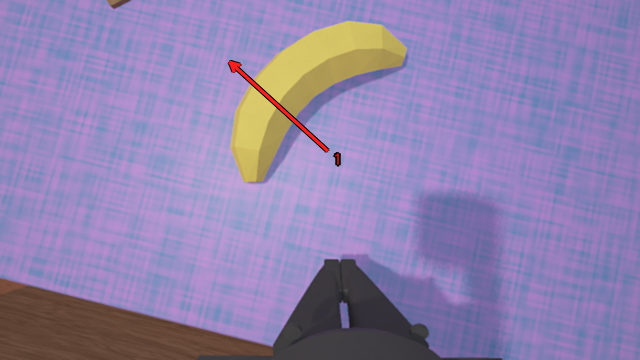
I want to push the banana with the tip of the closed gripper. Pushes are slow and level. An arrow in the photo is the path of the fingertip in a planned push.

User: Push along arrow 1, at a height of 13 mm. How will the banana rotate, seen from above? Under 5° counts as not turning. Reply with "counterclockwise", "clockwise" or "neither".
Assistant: clockwise

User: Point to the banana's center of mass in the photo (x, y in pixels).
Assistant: (304, 84)
